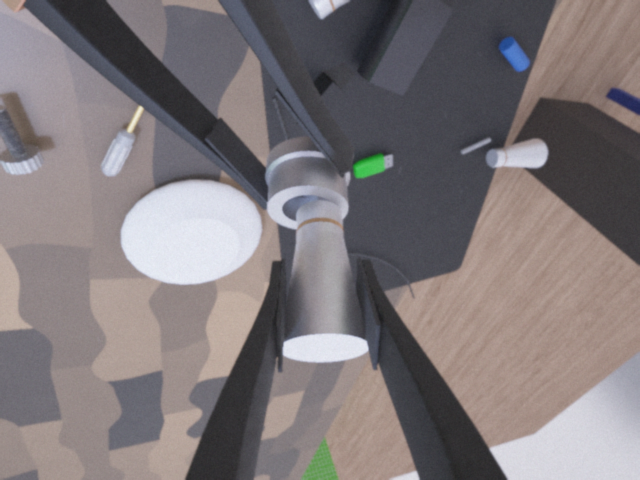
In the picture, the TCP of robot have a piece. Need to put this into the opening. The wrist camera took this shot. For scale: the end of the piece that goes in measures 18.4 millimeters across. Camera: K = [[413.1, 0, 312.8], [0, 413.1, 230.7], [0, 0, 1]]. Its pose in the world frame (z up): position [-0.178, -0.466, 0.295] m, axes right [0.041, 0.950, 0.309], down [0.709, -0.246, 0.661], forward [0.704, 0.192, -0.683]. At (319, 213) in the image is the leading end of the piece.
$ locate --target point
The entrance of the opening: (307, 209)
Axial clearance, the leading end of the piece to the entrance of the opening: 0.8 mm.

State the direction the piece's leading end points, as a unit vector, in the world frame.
[-0.21, 0.29, -0.93]

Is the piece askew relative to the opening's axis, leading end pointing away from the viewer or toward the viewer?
Away

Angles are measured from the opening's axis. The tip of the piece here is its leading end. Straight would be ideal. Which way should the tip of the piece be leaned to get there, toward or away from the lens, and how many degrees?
Toward the lens, 3.0°

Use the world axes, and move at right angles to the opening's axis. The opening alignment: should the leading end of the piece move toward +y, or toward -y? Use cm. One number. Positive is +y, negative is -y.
-0.44

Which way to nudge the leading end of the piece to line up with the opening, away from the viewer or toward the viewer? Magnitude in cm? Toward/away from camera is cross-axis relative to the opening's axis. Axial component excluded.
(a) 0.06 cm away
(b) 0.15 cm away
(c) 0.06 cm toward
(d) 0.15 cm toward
d

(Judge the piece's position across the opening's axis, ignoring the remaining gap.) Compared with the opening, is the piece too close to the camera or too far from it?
Too far
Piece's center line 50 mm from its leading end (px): (323, 332)
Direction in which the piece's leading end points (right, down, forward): [-0.02, -0.84, 0.54]
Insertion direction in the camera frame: [-0.01, -0.87, 0.50]
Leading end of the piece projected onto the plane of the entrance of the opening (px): (319, 211)
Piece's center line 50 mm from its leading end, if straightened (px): (321, 335)
